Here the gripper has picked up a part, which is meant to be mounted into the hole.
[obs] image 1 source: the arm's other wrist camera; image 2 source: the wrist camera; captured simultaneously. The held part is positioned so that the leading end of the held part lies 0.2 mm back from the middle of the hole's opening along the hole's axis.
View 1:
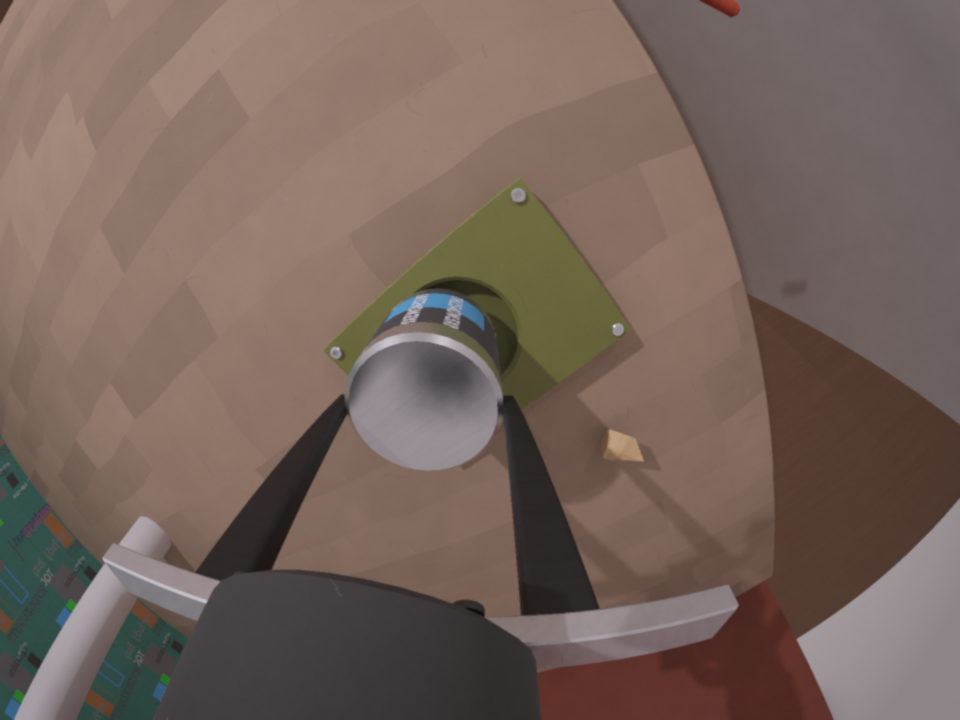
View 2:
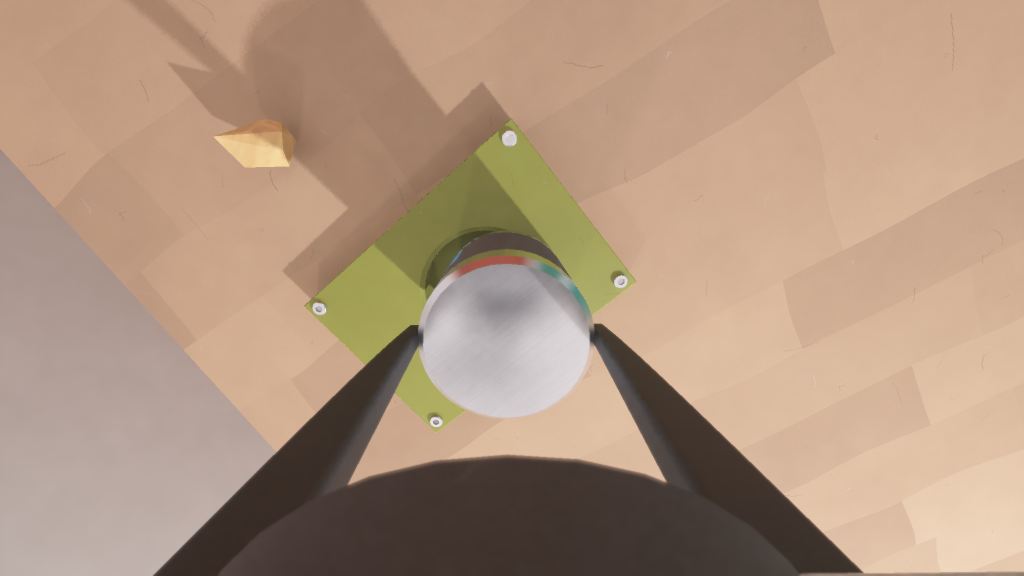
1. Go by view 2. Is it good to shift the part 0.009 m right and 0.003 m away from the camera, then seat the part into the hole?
Not yet. That move goes the wrong way. Shift the part 0.009 m left and 0.003 m away from the camera. Then guide it straight in.
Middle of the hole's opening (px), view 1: [458, 340]
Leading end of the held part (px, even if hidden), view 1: [438, 343]
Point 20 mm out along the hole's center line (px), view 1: [455, 357]
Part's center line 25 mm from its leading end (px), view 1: [432, 366]
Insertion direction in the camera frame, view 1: [0.00, -0.41, 0.91]
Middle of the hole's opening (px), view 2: [486, 293]
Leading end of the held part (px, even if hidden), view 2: [506, 289]
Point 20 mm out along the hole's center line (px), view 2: [483, 307]
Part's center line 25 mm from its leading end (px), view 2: [506, 307]
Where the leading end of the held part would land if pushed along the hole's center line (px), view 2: [506, 289]
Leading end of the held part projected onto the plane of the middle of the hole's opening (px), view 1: [438, 343]
